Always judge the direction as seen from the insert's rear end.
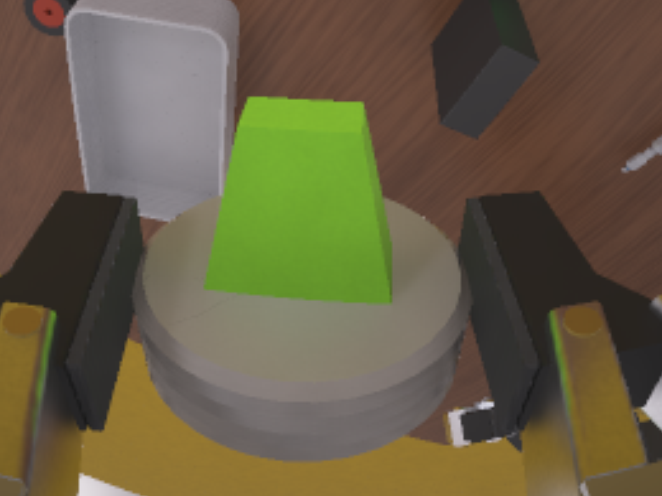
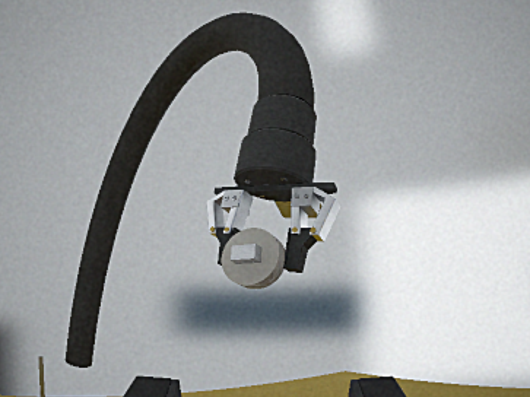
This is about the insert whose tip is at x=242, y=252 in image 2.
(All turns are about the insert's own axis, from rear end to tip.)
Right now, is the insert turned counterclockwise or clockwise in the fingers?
clockwise
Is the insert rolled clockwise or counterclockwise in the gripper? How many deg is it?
6.5° clockwise
